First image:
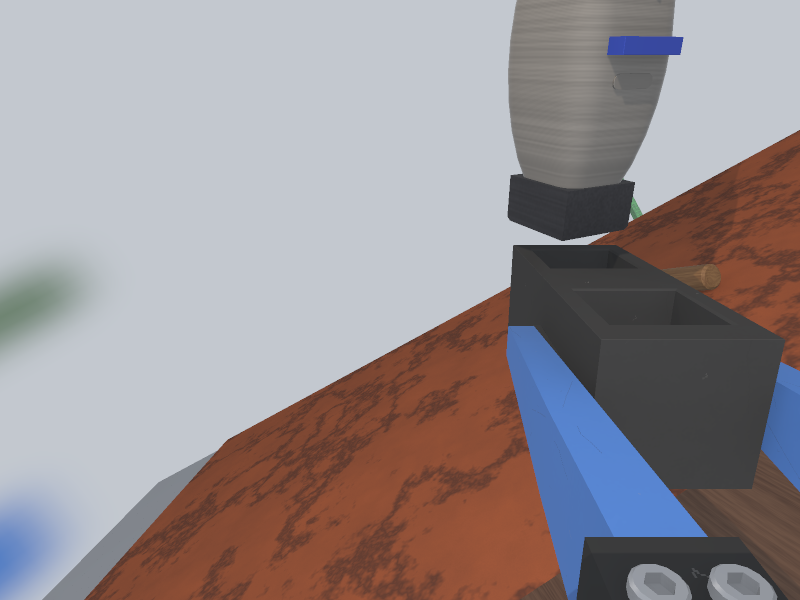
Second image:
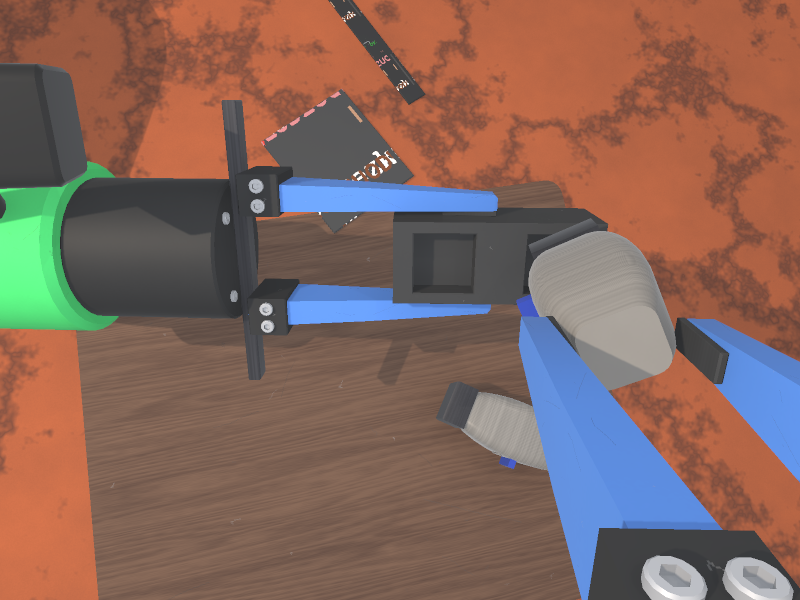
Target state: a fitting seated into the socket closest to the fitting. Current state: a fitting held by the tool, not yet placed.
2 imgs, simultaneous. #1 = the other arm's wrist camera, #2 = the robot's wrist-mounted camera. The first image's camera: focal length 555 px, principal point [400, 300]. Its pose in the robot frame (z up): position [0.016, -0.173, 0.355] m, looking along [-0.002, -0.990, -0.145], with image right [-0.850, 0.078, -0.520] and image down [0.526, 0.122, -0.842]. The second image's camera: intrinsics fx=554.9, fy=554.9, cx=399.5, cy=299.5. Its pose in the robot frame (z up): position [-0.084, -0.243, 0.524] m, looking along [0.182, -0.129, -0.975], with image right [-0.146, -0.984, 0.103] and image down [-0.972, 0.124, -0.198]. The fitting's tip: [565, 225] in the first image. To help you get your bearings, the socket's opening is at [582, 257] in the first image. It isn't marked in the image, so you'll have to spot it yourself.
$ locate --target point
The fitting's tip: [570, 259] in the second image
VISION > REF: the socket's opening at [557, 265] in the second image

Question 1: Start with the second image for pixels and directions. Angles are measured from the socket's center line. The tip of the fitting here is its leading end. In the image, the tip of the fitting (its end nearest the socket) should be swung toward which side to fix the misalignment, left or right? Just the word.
left

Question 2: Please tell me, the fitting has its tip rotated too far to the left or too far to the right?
Too far to the right.

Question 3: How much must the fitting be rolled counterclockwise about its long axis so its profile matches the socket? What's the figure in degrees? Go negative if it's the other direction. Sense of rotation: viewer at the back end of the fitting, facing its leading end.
-26.9

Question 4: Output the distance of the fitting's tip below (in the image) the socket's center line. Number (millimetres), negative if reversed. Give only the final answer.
-5.4

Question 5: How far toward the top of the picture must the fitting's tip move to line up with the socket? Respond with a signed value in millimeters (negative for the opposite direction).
-5.4

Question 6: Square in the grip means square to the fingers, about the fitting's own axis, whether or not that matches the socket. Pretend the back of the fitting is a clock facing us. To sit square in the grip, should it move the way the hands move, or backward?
It should move the way the hands move, 26.9°.

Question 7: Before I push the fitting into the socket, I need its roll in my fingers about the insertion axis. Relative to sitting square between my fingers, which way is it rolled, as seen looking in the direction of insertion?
Counterclockwise
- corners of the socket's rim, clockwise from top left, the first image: [531, 248], [608, 248], [640, 267], [551, 267]
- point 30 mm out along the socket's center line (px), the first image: [592, 155]
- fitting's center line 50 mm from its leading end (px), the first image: [587, 42]
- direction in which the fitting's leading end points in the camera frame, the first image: [0.00, 0.91, 0.41]
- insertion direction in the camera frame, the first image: [0.00, 0.95, 0.30]
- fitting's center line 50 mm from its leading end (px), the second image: [596, 303]
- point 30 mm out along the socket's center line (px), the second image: [577, 289]
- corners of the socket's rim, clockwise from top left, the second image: [528, 235], [591, 235], [584, 295], [523, 294]
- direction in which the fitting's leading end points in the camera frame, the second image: [0.13, -0.34, 0.93]
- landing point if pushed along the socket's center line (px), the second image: [564, 252]
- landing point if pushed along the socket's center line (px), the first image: [562, 256]
